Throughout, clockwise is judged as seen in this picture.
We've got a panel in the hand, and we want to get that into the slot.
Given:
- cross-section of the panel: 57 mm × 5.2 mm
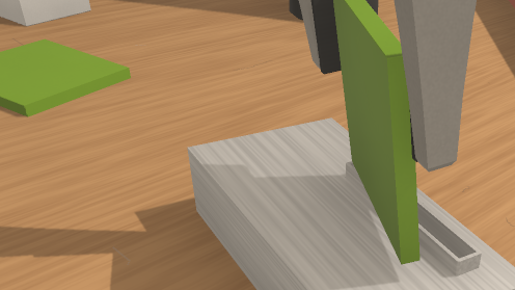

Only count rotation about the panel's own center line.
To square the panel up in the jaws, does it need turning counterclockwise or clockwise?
counterclockwise
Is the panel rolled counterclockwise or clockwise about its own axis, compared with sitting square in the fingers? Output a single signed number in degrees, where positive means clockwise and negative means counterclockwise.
+10
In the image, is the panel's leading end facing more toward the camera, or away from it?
away
